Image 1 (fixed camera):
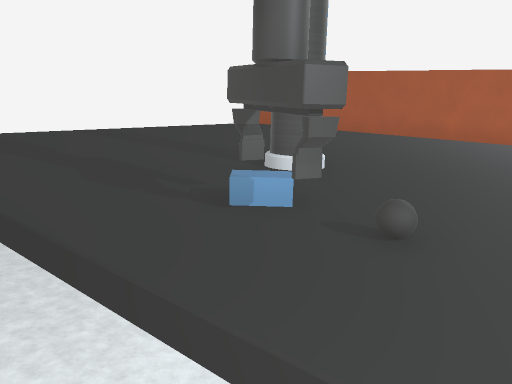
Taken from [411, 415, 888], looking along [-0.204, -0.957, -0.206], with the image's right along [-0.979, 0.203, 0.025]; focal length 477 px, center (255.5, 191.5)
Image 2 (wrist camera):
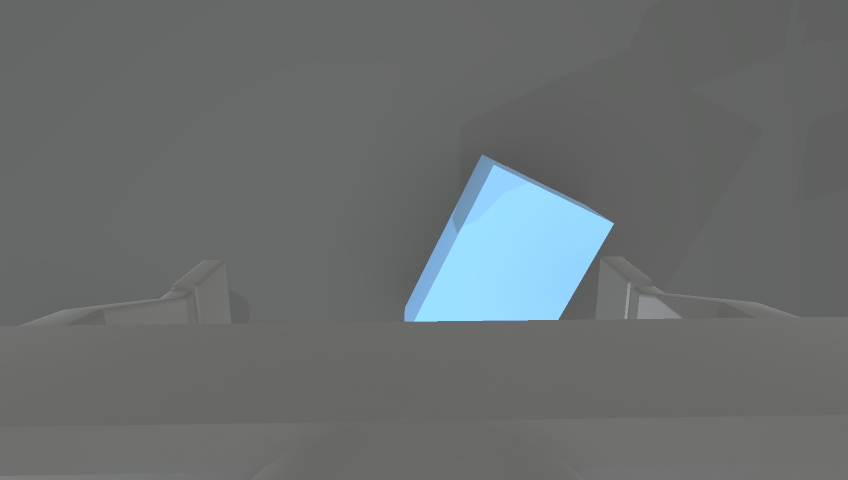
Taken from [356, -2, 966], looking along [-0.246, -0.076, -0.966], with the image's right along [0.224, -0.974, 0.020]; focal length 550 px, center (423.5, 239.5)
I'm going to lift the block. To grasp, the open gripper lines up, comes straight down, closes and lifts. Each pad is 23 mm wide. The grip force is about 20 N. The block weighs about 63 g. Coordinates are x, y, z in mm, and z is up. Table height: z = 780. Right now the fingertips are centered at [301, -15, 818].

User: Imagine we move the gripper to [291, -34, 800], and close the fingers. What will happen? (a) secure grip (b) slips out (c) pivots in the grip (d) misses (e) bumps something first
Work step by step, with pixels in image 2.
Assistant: Open fingertips: [301, 321] and [622, 318]
Their height above the table: 20 mm
Way in: clear.
The fingers overlap it by 8 mm from their tips.
Width at the pads: 50 mm
Once gripped, the pads press on it about 10° from head-on.
Weight: about 63 g
Center of mass: [499, 269], 17 mm horizontally from the middle of where it's gripped
The pads can hold that.
Answer: a

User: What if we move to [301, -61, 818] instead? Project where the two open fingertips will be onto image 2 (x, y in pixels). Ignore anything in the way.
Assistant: [387, 334] and [743, 330]
